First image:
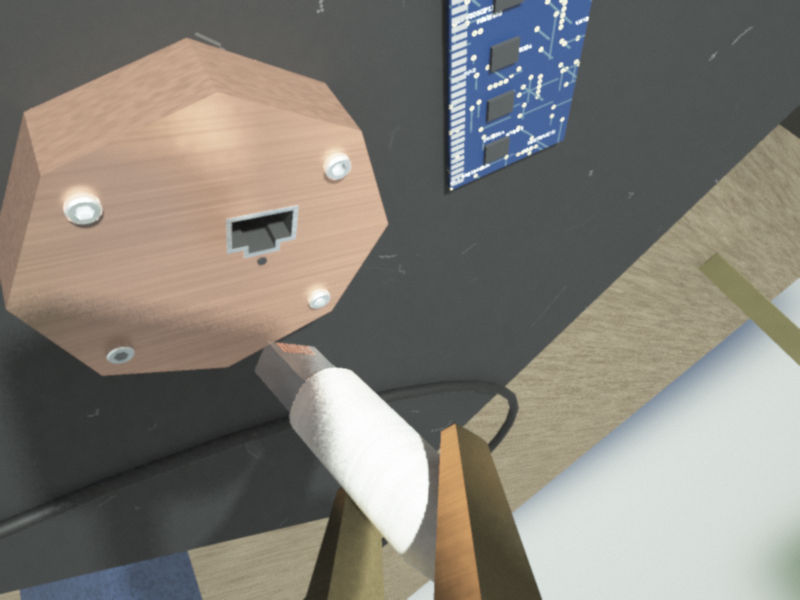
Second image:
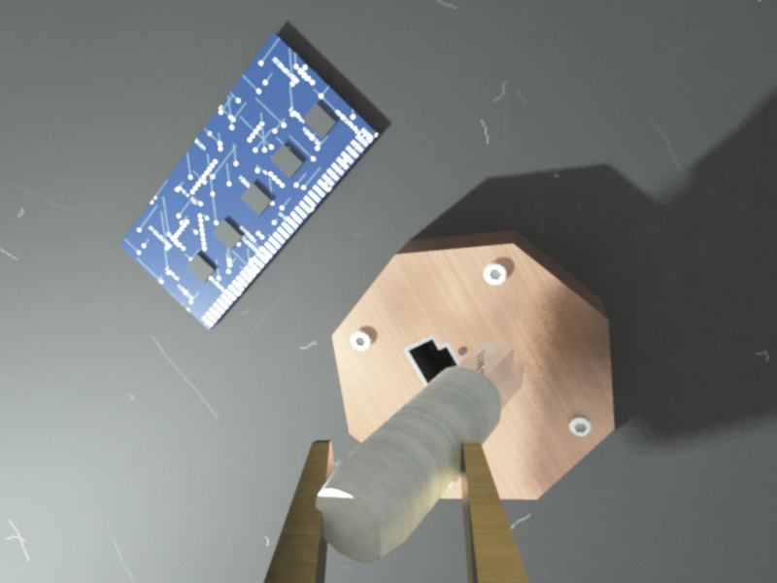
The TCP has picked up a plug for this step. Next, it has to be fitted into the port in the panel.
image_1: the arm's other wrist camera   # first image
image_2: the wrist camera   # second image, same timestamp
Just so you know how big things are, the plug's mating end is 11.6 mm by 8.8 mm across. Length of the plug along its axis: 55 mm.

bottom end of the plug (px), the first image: [284, 357]
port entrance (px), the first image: [262, 229]
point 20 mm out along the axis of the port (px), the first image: [302, 304]
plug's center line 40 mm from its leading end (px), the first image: [406, 487]
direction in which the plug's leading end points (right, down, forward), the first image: [-0.61, -0.43, 0.66]
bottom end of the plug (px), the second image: [499, 367]
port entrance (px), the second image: [432, 365]
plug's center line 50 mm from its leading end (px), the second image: [365, 506]
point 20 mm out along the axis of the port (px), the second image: [417, 401]
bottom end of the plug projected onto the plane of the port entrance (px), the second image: [502, 338]
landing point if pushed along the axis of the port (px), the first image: [254, 295]
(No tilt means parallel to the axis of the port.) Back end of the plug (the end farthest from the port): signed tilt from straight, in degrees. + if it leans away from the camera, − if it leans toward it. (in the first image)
-16°
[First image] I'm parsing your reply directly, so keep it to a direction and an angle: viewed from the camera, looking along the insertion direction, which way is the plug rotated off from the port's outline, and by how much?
clockwise 30°
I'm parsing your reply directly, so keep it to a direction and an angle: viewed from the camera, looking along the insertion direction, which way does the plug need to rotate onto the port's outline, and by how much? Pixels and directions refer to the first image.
counterclockwise 30°
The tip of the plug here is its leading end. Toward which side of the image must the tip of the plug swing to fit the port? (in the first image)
Right
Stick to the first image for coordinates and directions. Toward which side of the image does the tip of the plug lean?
Left
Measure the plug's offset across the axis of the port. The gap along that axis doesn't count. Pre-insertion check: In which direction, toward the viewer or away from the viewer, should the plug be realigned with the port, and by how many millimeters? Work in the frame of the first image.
Toward the viewer, 18 mm
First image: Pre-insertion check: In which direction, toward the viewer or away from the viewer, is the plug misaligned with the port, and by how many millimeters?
Away from the viewer, 18 mm
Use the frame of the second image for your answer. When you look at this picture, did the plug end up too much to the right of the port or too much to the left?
right
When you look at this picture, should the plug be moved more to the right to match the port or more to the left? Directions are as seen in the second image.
left
